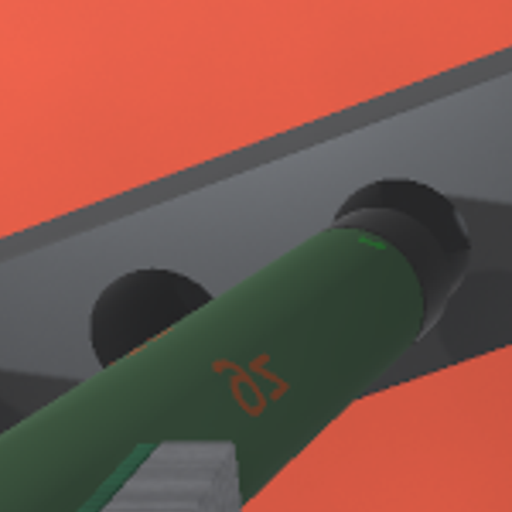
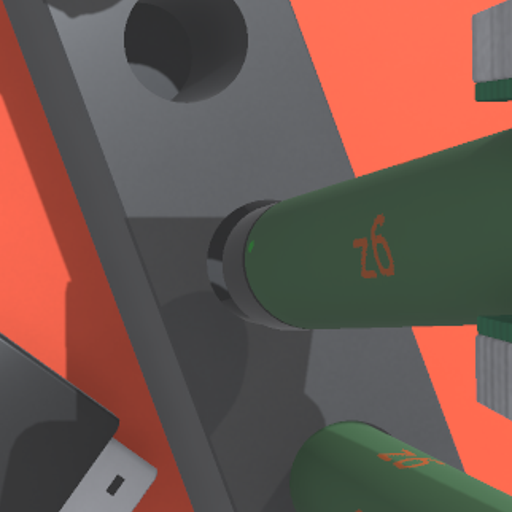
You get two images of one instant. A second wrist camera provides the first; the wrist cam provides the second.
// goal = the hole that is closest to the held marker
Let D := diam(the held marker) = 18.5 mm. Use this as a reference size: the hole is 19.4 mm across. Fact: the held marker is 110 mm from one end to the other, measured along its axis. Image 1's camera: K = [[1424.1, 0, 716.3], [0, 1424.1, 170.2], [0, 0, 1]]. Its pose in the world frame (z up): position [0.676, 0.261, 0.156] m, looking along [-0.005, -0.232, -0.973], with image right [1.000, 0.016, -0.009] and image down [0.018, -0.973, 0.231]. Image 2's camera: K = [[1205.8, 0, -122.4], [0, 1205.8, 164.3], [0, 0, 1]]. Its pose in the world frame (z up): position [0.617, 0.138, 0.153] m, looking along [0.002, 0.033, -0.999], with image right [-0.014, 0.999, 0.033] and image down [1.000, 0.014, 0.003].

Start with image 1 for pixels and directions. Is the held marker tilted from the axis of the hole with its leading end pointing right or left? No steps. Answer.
right
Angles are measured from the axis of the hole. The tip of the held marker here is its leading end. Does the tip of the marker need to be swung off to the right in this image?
No.
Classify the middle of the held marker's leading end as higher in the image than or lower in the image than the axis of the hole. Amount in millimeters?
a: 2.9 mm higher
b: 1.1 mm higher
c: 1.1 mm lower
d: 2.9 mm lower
c
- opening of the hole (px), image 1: [399, 247]
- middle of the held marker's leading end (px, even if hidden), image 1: [385, 273]
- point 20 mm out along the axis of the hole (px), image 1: [363, 293]
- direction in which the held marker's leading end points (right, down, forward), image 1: [0.16, -0.23, 0.96]
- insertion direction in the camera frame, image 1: [0.01, -0.23, 0.97]
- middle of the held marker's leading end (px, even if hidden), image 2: [281, 266]
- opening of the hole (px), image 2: [268, 262]
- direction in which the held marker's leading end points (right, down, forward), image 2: [-0.03, 0.15, 0.99]
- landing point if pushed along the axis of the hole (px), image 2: [261, 262]
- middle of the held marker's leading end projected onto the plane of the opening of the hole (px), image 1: [400, 254]
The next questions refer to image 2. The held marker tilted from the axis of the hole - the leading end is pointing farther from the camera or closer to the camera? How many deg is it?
farther, 2°
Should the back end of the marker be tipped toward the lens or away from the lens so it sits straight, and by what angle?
Away from the lens, 2°
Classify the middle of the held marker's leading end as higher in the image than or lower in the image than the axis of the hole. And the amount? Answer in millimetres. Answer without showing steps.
lower, 0.3 mm
